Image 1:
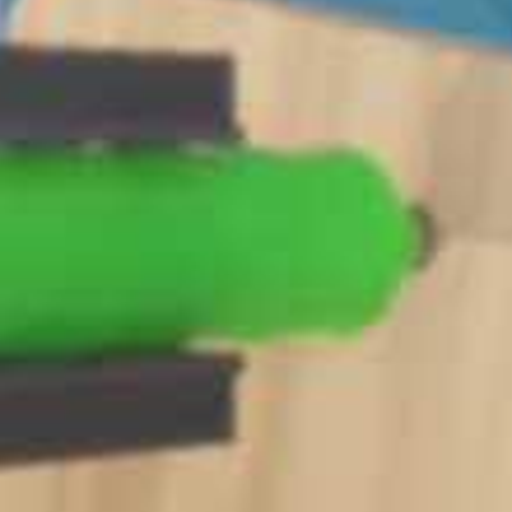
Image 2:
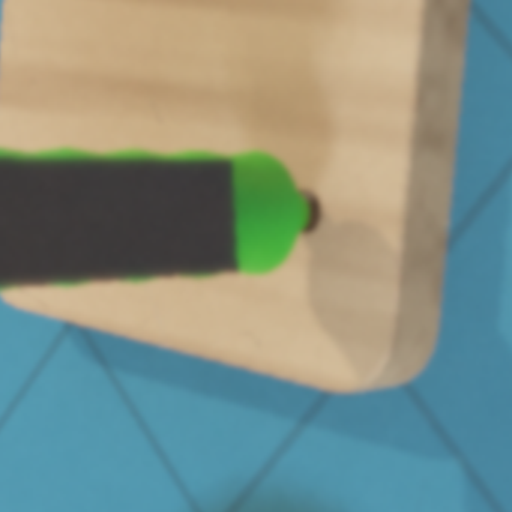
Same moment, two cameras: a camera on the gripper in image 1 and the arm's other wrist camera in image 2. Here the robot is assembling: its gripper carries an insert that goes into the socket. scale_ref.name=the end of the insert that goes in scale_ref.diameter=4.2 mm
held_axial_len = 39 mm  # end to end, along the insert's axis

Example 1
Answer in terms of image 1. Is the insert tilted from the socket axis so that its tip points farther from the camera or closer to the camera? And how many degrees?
0 deg
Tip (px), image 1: (394, 239)
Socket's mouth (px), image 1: (412, 238)
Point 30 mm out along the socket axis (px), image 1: (29, 249)
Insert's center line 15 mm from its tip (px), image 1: (214, 245)
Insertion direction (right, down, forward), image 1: [0.64, 0.01, 0.77]
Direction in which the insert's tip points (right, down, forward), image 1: [0.64, 0.01, 0.77]
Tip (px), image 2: (292, 211)
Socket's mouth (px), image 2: (304, 211)
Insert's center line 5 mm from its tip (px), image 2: (255, 212)
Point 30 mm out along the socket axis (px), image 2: (58, 217)
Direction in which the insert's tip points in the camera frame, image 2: [0.64, 0.01, 0.77]
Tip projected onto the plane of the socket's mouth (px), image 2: (304, 211)
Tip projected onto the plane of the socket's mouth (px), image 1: (412, 239)
